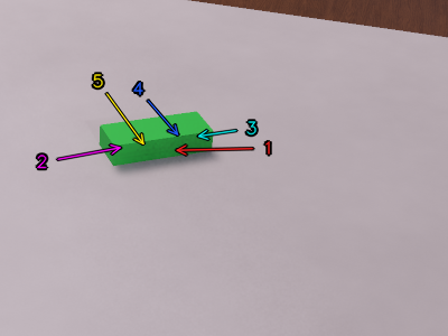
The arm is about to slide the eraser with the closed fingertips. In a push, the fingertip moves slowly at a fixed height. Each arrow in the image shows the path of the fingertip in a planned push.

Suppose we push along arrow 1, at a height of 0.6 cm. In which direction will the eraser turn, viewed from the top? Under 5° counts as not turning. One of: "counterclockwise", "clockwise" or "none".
none
